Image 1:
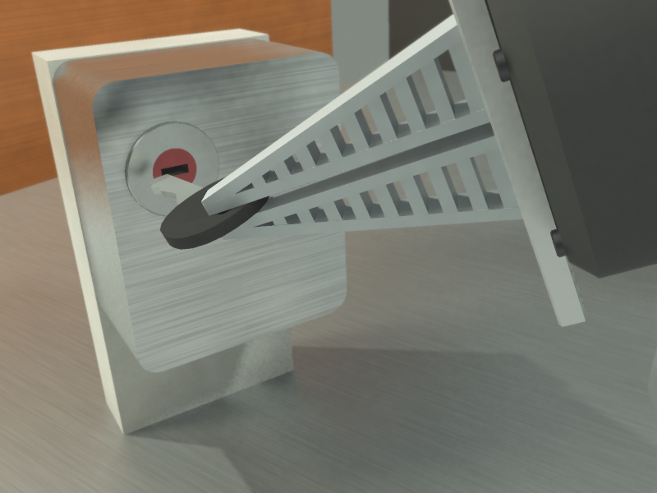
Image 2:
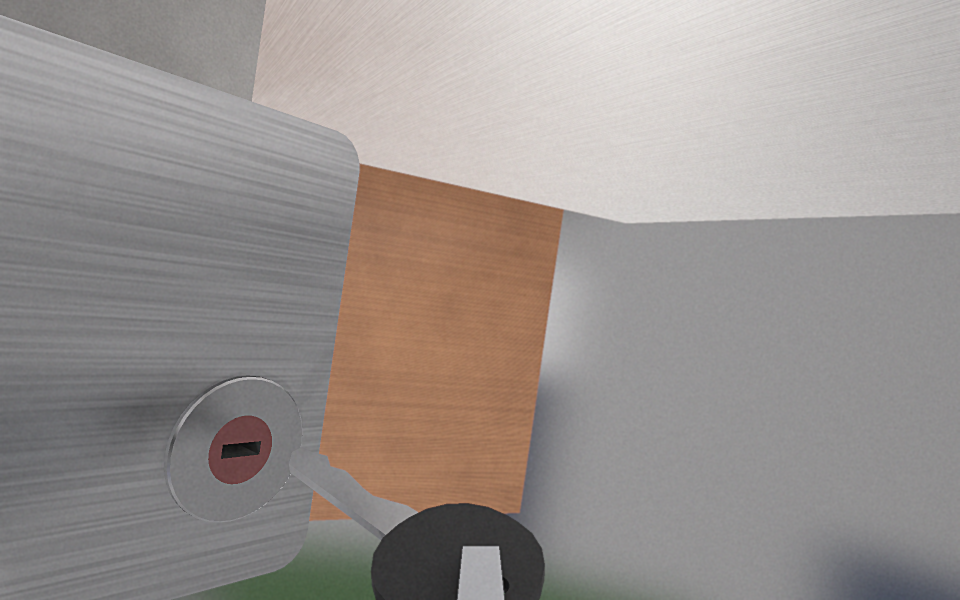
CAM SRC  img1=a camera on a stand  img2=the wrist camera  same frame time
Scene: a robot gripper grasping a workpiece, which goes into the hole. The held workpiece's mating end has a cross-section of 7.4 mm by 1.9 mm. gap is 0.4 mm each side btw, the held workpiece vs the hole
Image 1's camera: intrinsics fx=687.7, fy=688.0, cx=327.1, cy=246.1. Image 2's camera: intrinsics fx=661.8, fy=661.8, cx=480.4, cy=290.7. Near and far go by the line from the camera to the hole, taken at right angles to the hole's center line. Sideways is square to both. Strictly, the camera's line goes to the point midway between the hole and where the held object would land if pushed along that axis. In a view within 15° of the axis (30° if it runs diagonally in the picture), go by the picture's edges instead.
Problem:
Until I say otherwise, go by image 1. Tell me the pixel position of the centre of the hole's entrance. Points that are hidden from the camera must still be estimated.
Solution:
(175, 170)
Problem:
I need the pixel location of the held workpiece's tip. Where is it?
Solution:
(154, 182)
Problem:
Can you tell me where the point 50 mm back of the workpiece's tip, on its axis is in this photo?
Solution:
(225, 213)
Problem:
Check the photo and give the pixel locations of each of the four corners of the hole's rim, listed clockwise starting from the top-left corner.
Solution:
(160, 169), (187, 163), (188, 172), (162, 178)
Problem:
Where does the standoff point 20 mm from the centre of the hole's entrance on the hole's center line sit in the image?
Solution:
(201, 188)
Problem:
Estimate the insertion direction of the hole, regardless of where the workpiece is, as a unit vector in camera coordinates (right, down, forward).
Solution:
[-0.53, -0.33, 0.78]
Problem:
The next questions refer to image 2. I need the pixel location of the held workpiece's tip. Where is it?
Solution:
(297, 453)
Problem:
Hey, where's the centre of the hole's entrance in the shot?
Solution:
(241, 449)
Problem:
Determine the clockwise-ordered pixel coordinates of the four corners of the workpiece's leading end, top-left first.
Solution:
(292, 451), (301, 447), (302, 455), (293, 460)
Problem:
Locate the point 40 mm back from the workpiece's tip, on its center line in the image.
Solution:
(438, 553)
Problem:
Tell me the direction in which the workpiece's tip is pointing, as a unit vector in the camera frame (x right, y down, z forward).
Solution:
[-0.74, -0.24, 0.63]
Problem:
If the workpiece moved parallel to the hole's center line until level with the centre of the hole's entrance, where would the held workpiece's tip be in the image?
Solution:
(279, 445)
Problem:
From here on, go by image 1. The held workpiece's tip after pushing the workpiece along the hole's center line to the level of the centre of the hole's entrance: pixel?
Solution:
(147, 177)
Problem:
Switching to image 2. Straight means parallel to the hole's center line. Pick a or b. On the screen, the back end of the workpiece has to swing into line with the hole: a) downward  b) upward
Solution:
b
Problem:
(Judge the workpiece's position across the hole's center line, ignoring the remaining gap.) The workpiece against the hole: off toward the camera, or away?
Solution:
away
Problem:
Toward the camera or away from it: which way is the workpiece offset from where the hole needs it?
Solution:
Away
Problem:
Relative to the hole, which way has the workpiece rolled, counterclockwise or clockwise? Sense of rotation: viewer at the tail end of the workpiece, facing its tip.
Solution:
counterclockwise
